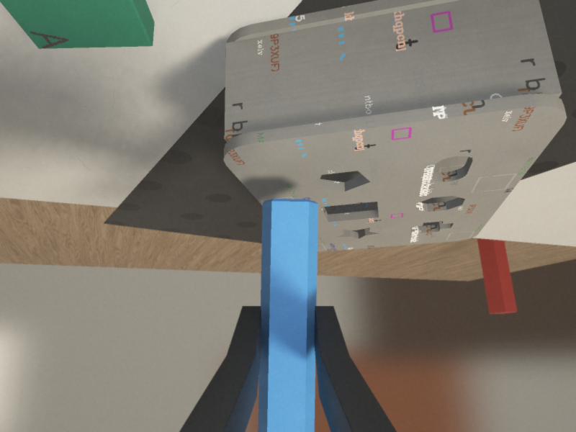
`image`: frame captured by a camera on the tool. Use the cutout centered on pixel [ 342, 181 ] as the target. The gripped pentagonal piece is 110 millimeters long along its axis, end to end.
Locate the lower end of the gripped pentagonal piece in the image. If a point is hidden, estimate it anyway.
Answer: [290, 200]
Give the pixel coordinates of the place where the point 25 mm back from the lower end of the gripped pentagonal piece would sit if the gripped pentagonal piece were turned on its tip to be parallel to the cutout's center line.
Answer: [292, 269]
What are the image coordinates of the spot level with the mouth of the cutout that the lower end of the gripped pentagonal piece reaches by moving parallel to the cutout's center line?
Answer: [289, 176]
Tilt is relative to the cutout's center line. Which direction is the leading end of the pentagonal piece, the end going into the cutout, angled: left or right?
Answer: right
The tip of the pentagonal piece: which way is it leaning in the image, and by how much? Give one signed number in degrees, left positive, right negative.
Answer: -4.0°
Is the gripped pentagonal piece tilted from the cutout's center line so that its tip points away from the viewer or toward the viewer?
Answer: toward
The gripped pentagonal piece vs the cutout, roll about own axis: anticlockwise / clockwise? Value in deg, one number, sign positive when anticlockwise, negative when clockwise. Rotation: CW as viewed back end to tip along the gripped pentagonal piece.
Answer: -12.4
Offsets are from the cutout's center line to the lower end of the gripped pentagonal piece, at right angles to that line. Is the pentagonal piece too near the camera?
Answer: Yes
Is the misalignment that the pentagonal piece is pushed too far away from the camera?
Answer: No
